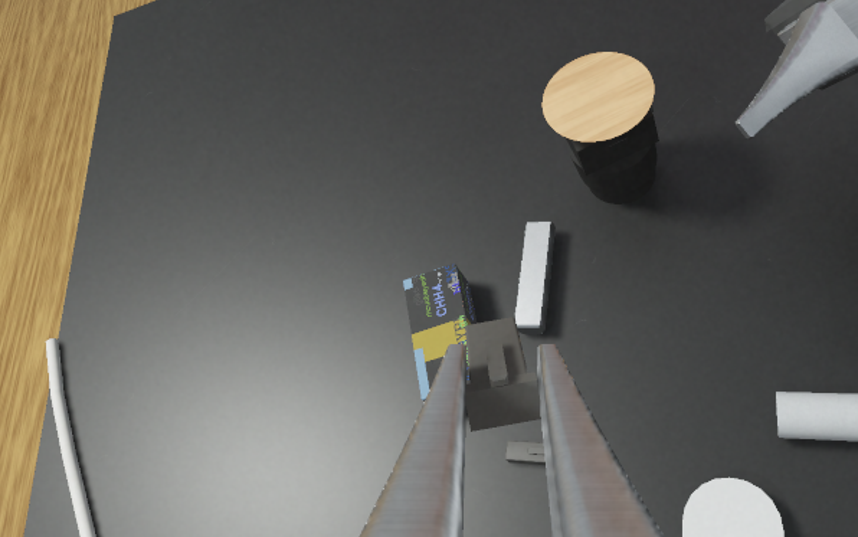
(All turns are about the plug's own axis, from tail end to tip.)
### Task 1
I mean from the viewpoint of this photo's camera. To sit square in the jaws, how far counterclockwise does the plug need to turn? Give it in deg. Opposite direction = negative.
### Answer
-9
